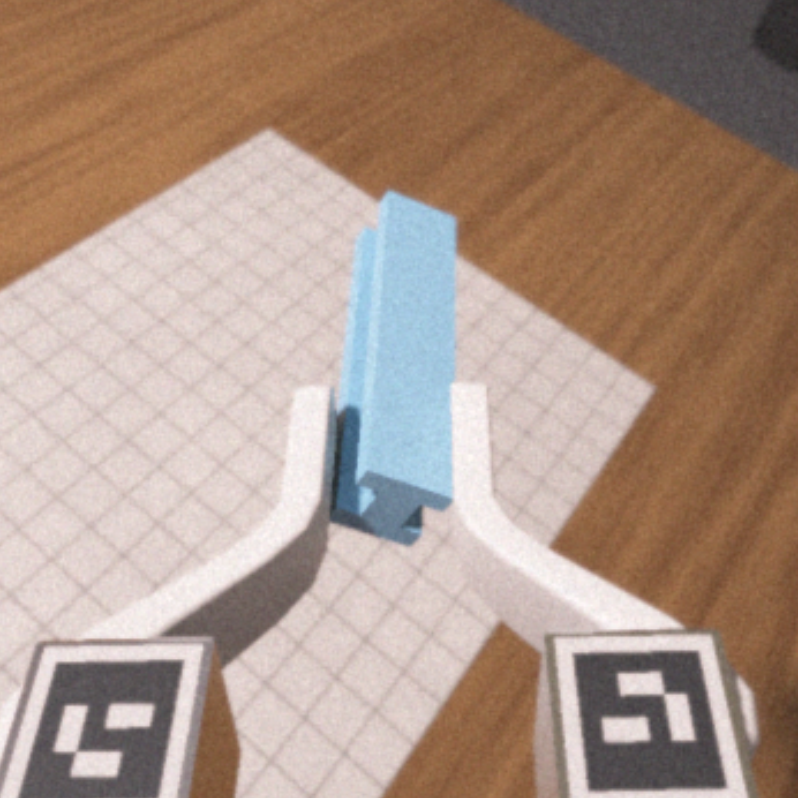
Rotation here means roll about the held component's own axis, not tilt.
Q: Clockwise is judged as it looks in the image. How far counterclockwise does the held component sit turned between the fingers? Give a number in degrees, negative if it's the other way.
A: -29
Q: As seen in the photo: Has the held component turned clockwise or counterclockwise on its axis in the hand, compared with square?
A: clockwise
